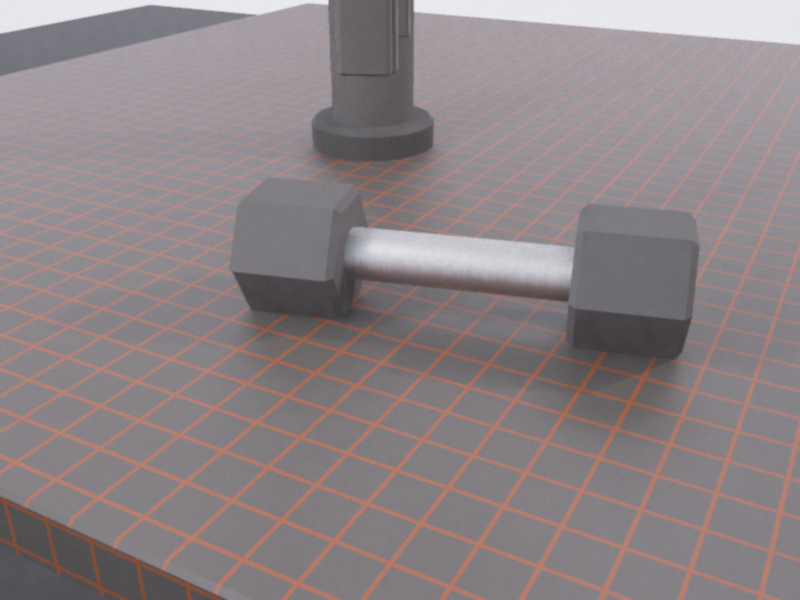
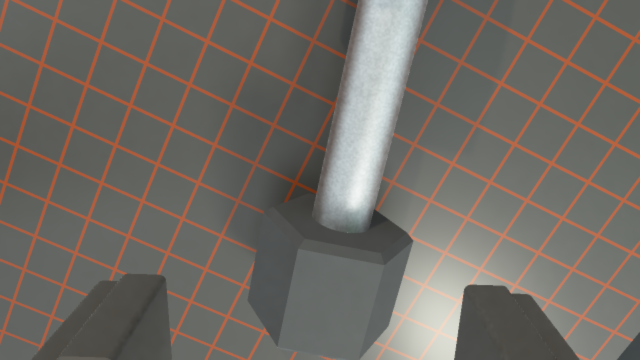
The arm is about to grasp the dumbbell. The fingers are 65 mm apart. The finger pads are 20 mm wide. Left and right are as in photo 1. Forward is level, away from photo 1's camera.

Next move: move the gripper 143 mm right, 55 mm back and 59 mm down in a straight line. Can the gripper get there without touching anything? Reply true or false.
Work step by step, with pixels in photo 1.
Path of the gripper's tip: [376, 51] to [736, 229]
Height above the table: 116 mm to 57 mm
Nothing is in the way.
Answer: true
